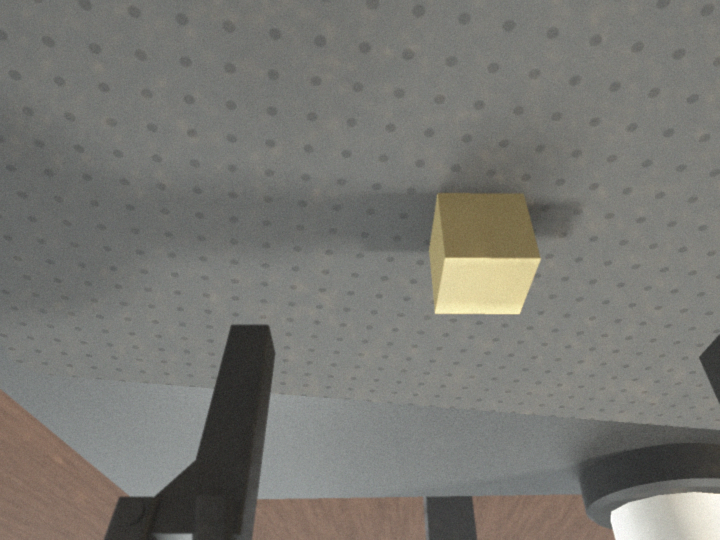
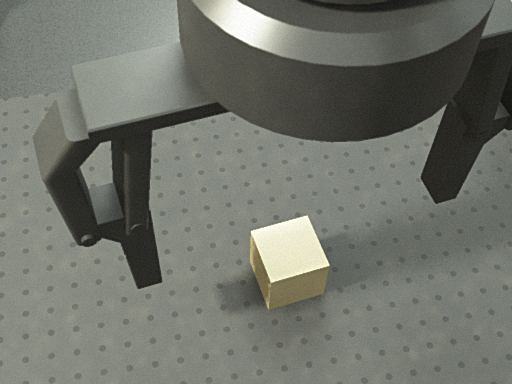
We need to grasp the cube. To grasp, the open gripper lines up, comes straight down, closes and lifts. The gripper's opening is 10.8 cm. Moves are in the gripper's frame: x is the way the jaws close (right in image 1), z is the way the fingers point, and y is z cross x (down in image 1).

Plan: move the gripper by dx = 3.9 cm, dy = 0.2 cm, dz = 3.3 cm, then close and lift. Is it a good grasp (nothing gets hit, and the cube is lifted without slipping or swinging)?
Yes
